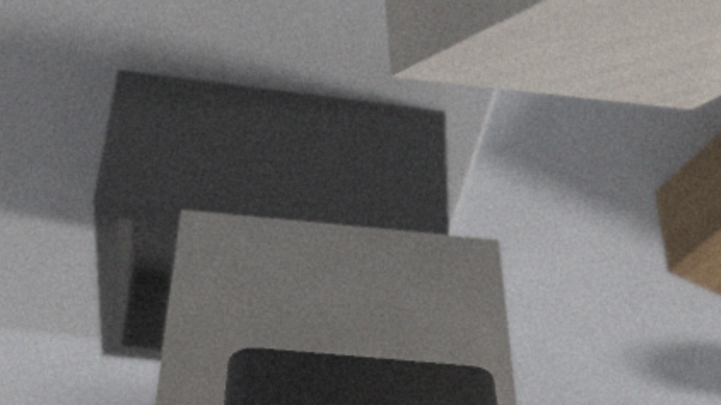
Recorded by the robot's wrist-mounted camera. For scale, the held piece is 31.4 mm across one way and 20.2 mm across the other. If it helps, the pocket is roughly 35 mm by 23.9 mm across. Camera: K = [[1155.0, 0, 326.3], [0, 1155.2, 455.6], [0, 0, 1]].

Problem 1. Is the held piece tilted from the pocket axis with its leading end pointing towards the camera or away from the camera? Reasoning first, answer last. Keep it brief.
If it were straight, the held piece would be seen about 50° from end-on
It's seen about 45° from end-on
Its back end leans 50 - 45 = 5° towards the camera, so its leading end points away from the camera
=> Away
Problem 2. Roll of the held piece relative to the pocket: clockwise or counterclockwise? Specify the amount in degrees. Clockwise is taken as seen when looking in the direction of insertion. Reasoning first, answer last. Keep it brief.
Across its leading end, its midline runs from (186, 281) to (471, 306)
Matched to the pocket, that would run from (186, 278) to (470, 308)
So it's rolled about 1° counterclockwise
=> Counterclockwise, 1 deg
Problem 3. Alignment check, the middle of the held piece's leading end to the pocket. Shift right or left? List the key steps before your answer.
Leading end at (330, 293), pocket at (262, 302)
Gap along the axis ≈ 11.9 mm
Pushed straight in, it lands at (333, 210)
Its miss has a component of 64.8 px right
Scale that way ≈ 8.57 px/mm
Offset = 64.8 / 8.57 = 7.6 mm
=> Left
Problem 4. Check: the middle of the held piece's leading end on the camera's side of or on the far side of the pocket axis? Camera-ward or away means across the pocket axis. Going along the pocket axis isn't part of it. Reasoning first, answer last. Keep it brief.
Leading end at (330, 293), pocket at (262, 302)
Gap along the axis ≈ 11.9 mm
Pushed straight in, it lands at (333, 210)
Its miss has a component of 96.5 px towards the camera
Scale that way ≈ 5.75 px/mm
Offset = 96.5 / 5.75 = 16.8 mm
=> Camera's side
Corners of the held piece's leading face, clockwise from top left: (187, 211), (491, 239), (453, 365), (185, 342)
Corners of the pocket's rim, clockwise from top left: (117, 218), (422, 253), (386, 373), (120, 345)
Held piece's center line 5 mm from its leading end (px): (329, 328)
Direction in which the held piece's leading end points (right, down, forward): [0.01, -0.80, 0.60]
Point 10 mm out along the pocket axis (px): (257, 368)
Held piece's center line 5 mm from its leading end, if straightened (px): (328, 331)
